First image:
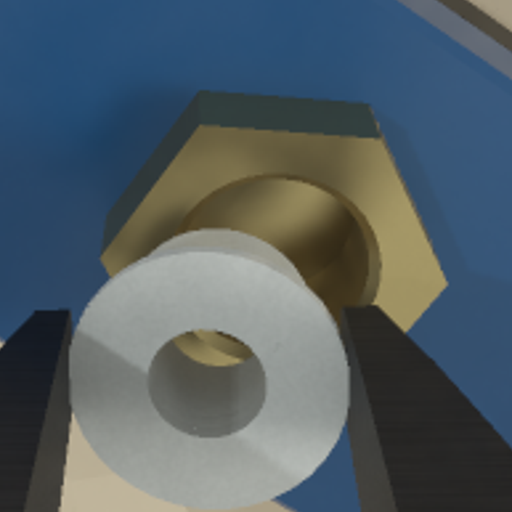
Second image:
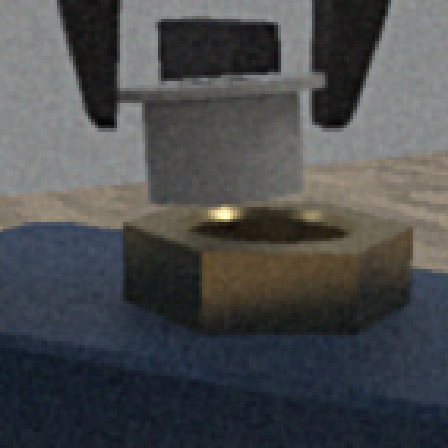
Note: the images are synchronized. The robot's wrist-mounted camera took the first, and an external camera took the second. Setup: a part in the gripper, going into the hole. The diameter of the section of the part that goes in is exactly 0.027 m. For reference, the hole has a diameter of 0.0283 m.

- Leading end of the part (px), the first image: (218, 317)
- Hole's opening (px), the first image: (274, 271)
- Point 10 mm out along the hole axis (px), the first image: (278, 306)
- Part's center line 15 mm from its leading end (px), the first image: (209, 366)
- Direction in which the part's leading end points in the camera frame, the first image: [0.10, -0.26, 0.96]
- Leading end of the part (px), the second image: (227, 195)
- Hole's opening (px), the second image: (269, 224)
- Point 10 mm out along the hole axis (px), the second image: (271, 168)
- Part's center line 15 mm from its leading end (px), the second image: (220, 108)
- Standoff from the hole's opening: 6 mm
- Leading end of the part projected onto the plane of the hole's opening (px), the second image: (226, 229)
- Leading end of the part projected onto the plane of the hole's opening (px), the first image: (217, 295)
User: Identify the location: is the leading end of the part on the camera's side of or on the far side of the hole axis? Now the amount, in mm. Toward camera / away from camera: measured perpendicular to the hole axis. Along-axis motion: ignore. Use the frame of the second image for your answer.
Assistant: Camera's side, 5 mm
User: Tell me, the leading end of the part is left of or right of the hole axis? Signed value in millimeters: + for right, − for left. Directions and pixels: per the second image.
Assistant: -8
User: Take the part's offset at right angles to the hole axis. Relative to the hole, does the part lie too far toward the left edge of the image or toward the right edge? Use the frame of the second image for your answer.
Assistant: It lies too far toward the left edge.
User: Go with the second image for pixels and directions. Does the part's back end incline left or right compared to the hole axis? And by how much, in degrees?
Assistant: Left, 6.0°
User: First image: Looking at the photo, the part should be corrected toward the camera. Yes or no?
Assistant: Yes
